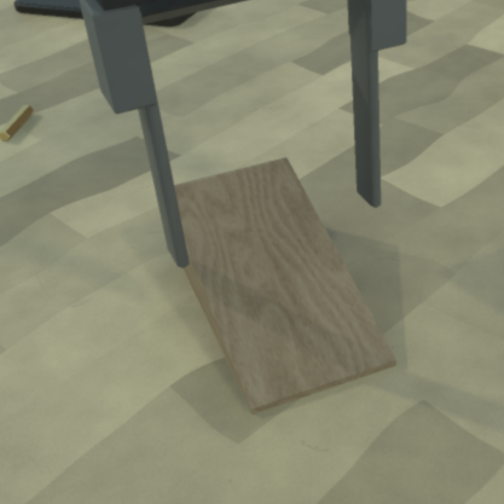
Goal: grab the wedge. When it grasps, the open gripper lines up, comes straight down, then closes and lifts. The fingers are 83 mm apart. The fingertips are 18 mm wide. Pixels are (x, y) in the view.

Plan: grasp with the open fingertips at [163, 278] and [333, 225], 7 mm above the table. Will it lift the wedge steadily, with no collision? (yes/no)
yes
